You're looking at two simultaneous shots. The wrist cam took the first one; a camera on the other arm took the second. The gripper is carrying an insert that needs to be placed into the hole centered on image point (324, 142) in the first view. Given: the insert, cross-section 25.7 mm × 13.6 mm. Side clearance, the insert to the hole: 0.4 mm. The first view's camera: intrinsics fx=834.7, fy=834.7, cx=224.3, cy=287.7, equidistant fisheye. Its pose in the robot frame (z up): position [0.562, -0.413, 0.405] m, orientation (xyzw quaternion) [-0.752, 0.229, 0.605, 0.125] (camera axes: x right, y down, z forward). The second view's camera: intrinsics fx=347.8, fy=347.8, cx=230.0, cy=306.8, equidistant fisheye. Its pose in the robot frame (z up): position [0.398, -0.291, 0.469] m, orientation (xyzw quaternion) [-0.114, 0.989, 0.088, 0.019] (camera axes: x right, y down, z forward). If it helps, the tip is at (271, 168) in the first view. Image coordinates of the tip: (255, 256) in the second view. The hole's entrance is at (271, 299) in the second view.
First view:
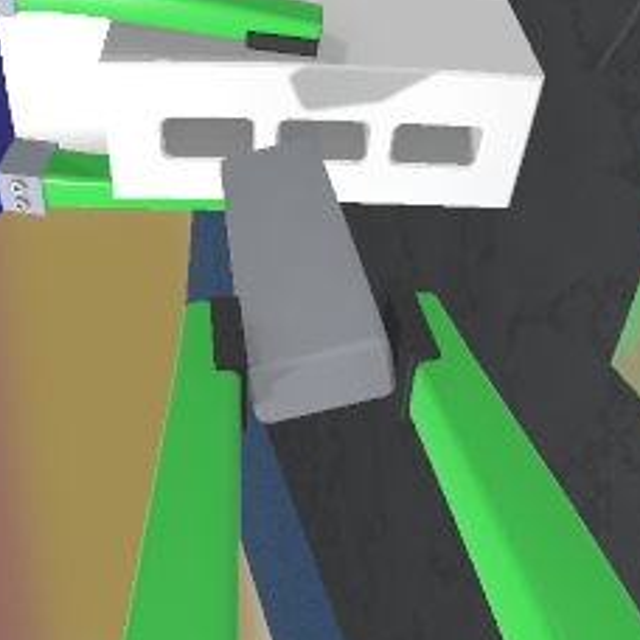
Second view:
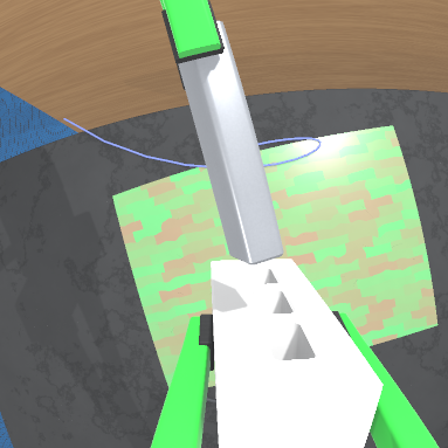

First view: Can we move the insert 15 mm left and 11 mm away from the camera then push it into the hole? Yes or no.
No. That move goes the wrong way. Swing the insert's tail end 7 deg left and 13 deg away from the camera, pivoting on its tip. Turn it 14 deg clockwise, as seen from its tail end. Shift the insert 15 mm right and 11 mm away from the camera. Then push it straight in.
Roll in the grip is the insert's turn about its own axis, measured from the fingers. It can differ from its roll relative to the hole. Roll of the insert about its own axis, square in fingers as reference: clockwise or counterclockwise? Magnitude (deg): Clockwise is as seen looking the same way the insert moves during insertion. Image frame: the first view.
counterclockwise, 14 deg
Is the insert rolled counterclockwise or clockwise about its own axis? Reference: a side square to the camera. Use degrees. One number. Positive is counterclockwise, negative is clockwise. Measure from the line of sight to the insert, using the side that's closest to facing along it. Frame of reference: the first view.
0
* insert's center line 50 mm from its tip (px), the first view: (296, 272)
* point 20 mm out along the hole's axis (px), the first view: (328, 186)
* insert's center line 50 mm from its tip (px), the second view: (221, 124)
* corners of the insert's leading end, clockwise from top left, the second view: (232, 256), (258, 248), (282, 255), (252, 265)
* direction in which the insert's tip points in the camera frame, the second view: [0.25, 0.91, 0.34]
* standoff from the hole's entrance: 25 mm
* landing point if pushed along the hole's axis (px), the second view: (254, 316)
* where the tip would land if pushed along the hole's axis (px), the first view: (271, 113)
